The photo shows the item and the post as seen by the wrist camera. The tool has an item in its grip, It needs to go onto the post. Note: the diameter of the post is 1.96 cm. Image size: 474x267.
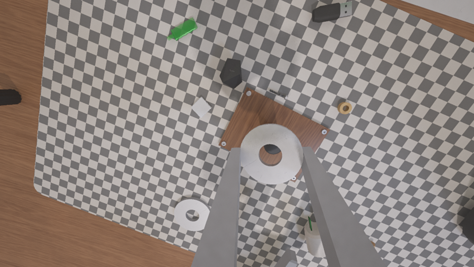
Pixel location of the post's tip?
(273, 145)
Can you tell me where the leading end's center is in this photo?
(270, 153)
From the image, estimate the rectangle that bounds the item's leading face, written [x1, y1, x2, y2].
[241, 123, 302, 181]
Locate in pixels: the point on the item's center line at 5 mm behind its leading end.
(270, 155)
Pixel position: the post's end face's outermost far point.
(276, 153)
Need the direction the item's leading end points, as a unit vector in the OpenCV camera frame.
[0.25, -0.19, 0.95]
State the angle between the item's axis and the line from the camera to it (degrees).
18°
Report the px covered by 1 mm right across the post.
1.0
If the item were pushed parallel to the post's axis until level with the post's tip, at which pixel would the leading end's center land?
(268, 145)
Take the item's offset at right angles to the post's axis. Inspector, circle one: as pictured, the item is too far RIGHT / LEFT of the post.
Left
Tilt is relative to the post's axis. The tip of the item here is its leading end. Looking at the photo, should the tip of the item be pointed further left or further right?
It should be pointed further left.
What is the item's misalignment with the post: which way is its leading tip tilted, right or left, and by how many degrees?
Right, 9 degrees
